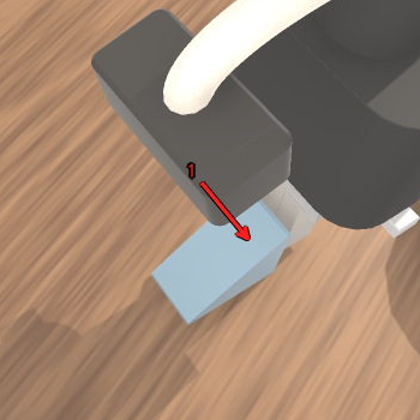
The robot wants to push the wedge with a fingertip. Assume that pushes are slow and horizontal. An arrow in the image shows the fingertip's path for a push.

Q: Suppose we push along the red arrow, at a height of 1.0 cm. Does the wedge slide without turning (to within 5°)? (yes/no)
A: no
